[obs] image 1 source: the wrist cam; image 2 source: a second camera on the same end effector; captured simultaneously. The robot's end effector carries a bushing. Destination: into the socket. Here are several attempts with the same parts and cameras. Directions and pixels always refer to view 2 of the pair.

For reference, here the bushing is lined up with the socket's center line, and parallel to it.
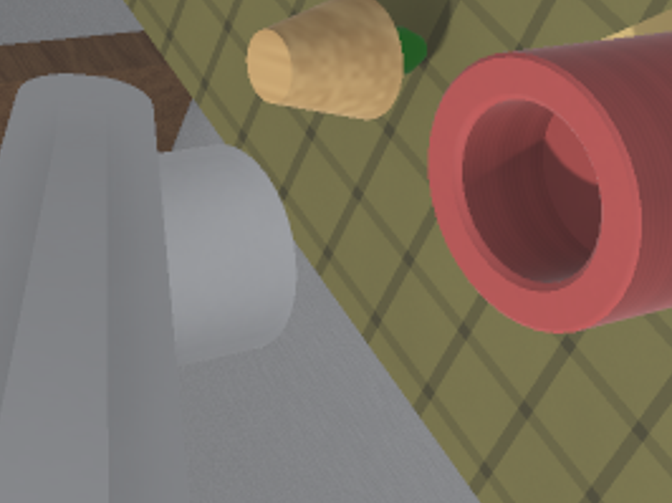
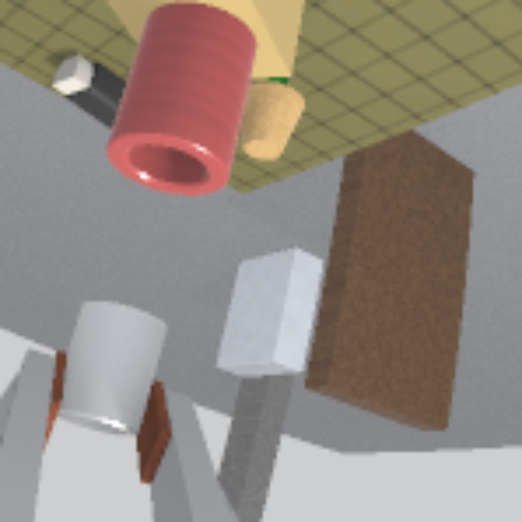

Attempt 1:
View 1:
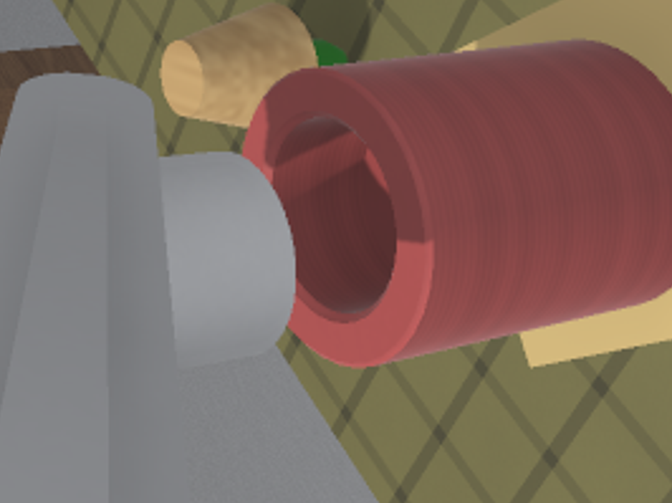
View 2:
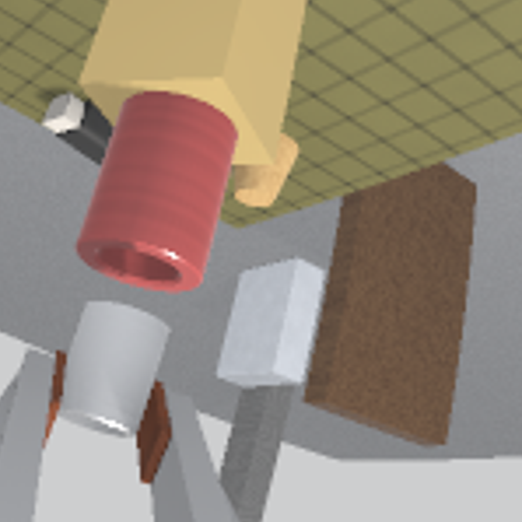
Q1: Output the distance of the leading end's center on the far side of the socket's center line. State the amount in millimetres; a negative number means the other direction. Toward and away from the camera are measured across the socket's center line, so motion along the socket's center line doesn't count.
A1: -1.7
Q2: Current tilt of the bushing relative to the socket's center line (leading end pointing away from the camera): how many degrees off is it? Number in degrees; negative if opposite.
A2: 0
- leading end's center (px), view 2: x=127, y=318
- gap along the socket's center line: 10.1 mm

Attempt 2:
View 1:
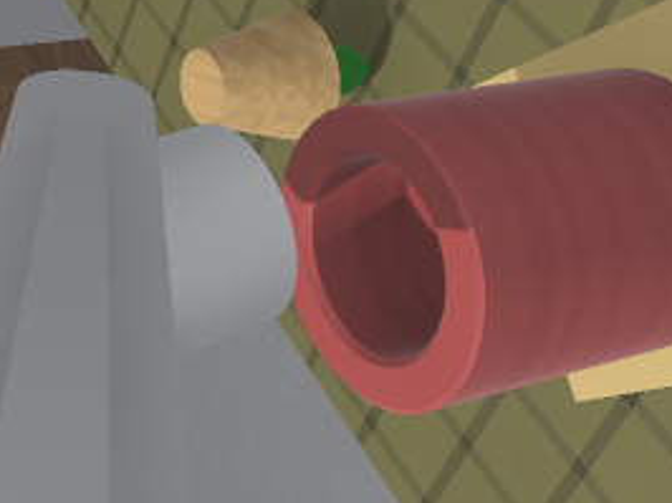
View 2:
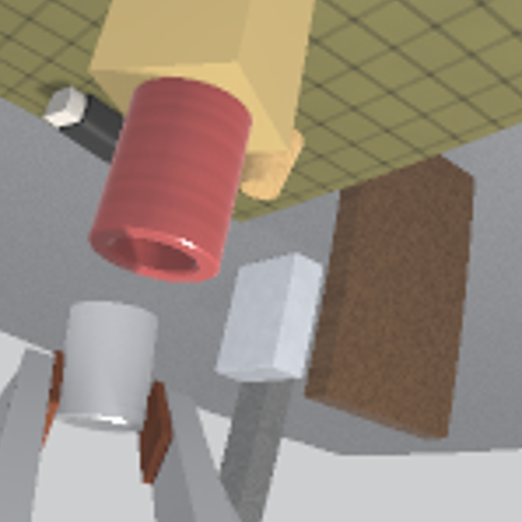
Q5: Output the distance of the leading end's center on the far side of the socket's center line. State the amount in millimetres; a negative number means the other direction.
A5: 2.7
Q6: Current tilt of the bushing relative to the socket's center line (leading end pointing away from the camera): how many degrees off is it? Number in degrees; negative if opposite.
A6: 1
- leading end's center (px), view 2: x=114, y=315
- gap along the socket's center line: 11.1 mm

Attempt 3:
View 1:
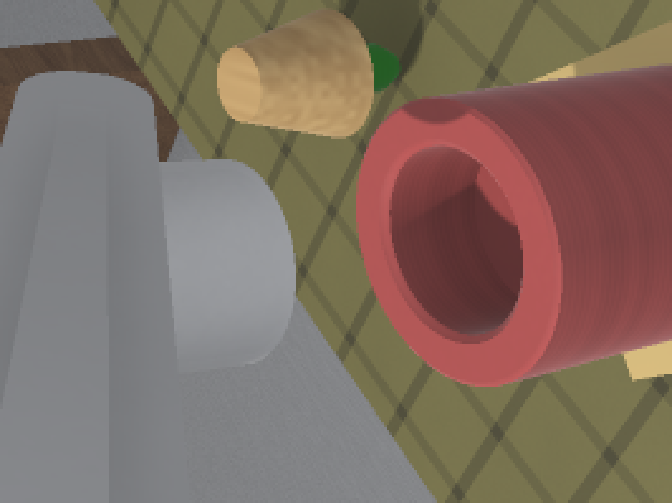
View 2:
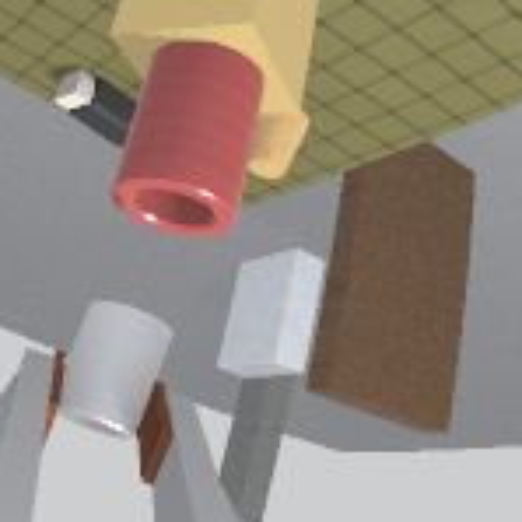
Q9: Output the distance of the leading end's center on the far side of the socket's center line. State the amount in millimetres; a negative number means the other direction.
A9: -0.2
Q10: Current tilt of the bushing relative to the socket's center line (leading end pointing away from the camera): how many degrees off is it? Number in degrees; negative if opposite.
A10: 1
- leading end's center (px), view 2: x=131, y=319
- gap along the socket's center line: 21.9 mm

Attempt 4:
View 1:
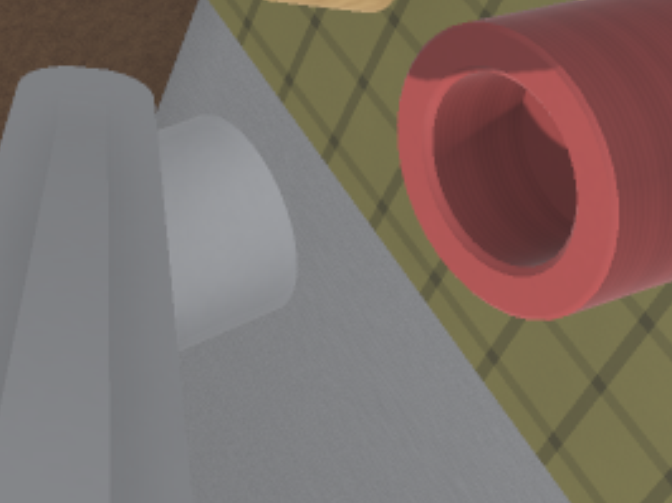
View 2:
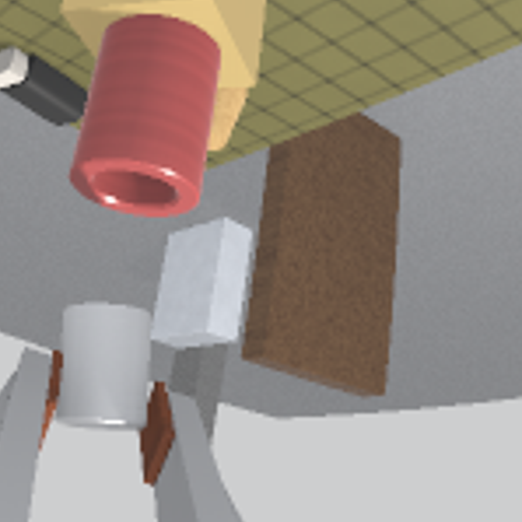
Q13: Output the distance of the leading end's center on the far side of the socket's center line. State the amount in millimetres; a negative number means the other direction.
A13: 4.1
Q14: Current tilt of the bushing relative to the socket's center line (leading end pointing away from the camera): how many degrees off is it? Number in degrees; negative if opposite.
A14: -1
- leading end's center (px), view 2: x=108, y=313
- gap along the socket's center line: 21.7 mm
